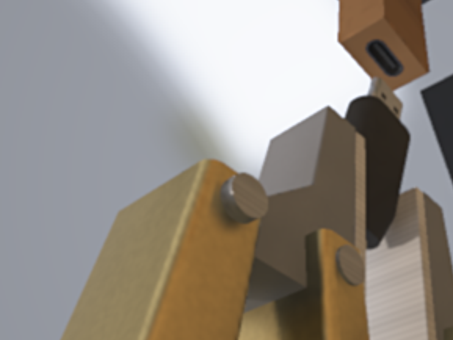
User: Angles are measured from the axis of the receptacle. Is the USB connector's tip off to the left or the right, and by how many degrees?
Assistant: The right, 12°
